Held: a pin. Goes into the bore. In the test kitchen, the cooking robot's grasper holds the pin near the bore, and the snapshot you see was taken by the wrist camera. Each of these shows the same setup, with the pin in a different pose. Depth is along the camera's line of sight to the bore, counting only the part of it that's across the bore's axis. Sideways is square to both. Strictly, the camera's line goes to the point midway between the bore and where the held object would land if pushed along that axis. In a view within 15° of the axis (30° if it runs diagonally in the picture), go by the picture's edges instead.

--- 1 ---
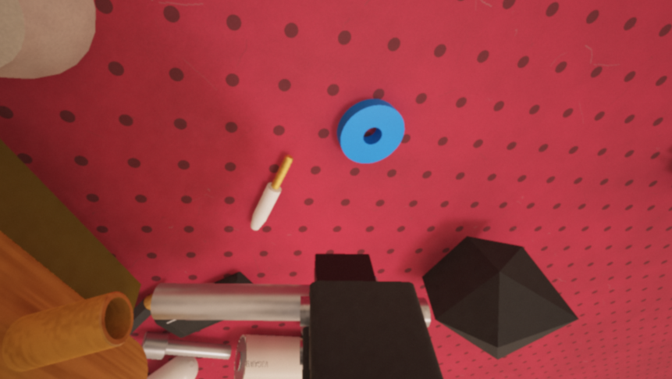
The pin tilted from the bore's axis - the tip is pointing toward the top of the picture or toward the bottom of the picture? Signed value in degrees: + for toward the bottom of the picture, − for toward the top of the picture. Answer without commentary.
-15

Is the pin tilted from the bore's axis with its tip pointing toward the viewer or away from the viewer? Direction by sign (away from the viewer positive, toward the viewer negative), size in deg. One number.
-5

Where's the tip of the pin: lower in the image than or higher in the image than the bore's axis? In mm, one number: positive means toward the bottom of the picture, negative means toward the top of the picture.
-1.6
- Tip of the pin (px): x=158, y=300
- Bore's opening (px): x=118, y=317
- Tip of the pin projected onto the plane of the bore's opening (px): x=105, y=315

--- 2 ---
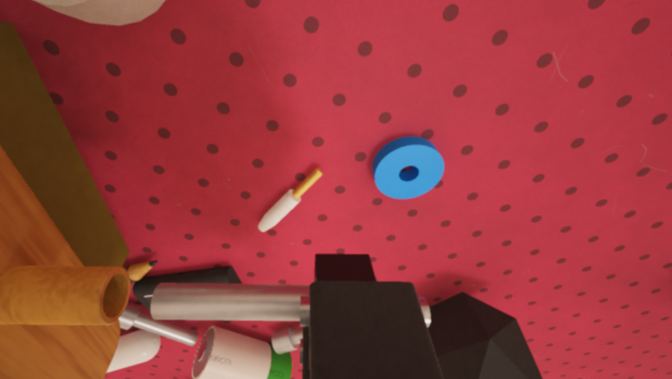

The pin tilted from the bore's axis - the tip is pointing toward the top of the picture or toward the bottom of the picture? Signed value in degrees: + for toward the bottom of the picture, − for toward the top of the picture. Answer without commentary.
0

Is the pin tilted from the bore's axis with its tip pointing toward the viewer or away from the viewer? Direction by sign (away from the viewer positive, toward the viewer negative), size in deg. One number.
0

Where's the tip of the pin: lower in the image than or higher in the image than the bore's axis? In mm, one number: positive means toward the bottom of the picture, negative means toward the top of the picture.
1.3
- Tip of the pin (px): x=158, y=300
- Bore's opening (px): x=116, y=295
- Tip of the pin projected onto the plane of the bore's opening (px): x=116, y=300

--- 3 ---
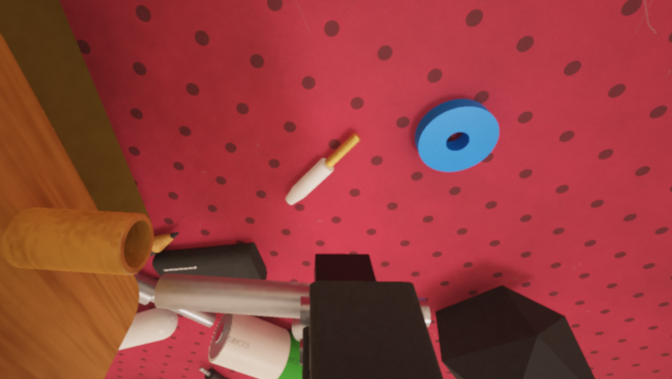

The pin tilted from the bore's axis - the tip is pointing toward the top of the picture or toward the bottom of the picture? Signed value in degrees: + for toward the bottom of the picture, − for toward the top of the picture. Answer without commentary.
0

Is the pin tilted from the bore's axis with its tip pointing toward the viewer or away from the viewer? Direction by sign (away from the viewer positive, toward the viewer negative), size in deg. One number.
0

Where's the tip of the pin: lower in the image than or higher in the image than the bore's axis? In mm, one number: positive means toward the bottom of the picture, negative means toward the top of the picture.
11.0
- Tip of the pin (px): x=162, y=290
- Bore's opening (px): x=138, y=243
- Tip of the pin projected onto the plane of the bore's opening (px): x=158, y=290

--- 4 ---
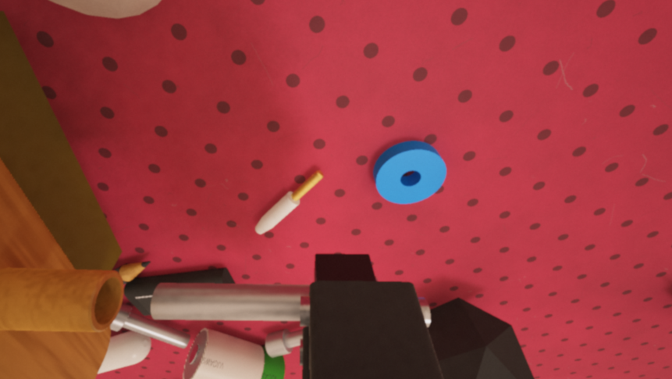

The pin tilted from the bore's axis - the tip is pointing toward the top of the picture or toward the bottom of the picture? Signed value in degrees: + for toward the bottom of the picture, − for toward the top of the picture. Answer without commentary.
1

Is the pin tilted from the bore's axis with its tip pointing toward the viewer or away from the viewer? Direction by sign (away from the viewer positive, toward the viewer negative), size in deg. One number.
2

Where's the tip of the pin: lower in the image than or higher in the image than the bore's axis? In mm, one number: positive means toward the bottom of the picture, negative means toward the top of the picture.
-0.2
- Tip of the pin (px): x=158, y=300
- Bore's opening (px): x=108, y=300
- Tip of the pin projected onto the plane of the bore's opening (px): x=116, y=299

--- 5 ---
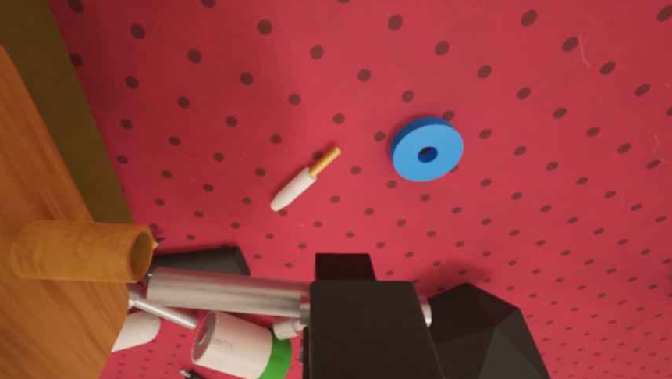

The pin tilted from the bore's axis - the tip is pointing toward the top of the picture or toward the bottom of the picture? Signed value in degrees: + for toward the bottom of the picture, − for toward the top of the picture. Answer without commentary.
-3

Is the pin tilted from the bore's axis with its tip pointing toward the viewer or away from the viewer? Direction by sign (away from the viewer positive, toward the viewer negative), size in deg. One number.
-3

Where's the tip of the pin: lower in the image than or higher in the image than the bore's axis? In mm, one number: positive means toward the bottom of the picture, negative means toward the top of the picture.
7.8
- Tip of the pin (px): x=154, y=285
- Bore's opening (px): x=141, y=253
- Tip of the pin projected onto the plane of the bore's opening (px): x=137, y=284

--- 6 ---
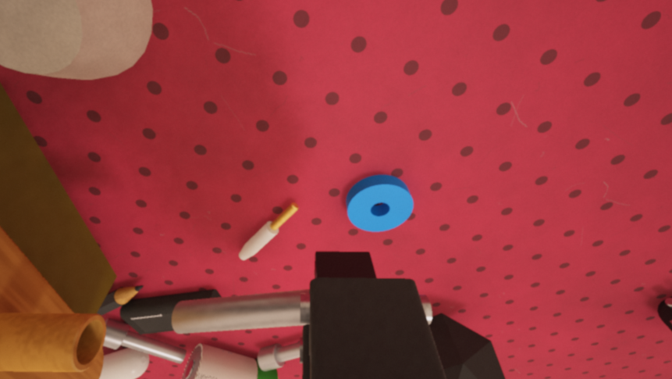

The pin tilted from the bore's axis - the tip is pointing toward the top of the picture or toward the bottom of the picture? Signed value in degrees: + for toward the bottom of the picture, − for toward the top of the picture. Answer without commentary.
4

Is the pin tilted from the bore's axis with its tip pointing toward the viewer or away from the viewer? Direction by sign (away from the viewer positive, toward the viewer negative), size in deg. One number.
16

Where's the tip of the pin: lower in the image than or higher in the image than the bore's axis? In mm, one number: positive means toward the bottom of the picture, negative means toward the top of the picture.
-6.7
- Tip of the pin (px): x=181, y=316
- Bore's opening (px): x=90, y=341
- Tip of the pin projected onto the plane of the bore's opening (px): x=103, y=316

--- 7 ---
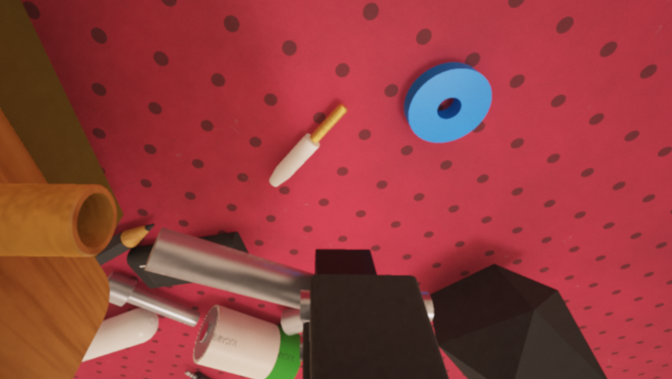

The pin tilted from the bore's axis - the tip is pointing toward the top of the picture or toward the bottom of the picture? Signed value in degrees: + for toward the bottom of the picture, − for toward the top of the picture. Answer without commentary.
-17

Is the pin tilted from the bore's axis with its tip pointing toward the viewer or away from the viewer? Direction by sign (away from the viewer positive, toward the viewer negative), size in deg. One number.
-27

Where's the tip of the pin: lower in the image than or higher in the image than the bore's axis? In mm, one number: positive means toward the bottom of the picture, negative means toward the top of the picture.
5.5
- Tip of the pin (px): x=153, y=248
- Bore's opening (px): x=96, y=220
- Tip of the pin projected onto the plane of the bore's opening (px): x=99, y=247

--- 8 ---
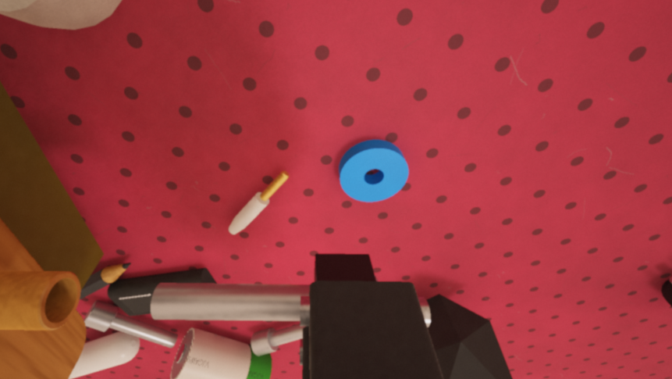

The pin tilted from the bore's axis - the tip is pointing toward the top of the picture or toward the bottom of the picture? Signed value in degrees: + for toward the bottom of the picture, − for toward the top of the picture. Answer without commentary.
0

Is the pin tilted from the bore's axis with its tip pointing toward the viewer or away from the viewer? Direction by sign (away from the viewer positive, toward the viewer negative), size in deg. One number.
0

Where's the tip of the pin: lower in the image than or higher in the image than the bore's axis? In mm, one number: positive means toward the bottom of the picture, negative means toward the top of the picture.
0.0
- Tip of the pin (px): x=158, y=300
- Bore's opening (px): x=62, y=299
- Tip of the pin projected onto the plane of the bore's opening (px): x=62, y=299
